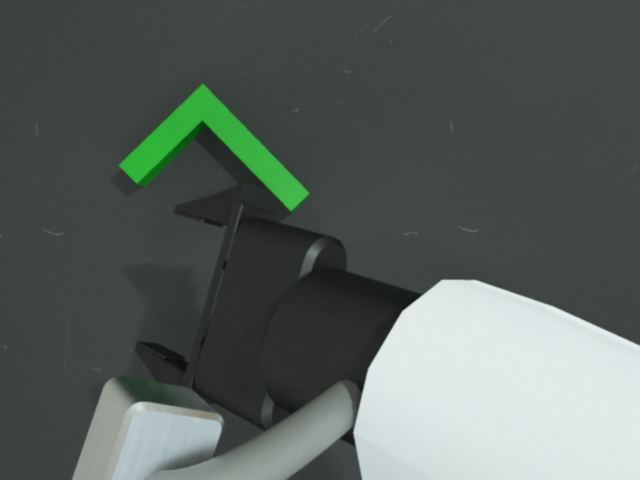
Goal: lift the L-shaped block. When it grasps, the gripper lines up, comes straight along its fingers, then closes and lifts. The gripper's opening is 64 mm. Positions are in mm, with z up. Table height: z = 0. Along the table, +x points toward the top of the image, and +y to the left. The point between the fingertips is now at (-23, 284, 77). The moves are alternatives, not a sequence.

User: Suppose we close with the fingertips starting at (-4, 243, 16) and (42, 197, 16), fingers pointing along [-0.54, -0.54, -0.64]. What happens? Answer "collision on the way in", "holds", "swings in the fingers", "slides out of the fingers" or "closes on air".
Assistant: holds

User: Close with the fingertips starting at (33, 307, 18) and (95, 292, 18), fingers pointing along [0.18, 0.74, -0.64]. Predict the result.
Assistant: It slips out of the fingers as they lift.

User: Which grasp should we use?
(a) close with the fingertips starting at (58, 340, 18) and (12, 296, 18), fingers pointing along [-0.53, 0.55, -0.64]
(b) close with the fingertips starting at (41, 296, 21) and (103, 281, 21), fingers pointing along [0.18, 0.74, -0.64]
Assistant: (a)

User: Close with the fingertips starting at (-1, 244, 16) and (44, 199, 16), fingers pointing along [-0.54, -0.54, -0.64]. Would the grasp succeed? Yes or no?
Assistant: Yes

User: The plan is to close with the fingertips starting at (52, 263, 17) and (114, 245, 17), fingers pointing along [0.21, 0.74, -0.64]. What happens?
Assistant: A finger hits the L-shaped block on the way in.

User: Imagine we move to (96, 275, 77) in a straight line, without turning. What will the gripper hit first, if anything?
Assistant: Nothing

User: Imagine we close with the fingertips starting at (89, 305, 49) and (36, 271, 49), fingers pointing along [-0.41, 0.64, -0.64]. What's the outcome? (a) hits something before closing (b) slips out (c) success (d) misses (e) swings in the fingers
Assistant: d

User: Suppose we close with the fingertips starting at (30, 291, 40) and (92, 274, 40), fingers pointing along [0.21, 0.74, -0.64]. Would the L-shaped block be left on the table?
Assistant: Yes

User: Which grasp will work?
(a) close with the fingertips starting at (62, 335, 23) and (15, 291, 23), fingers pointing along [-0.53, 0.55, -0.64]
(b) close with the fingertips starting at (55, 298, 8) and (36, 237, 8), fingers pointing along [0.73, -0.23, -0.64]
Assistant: (a)
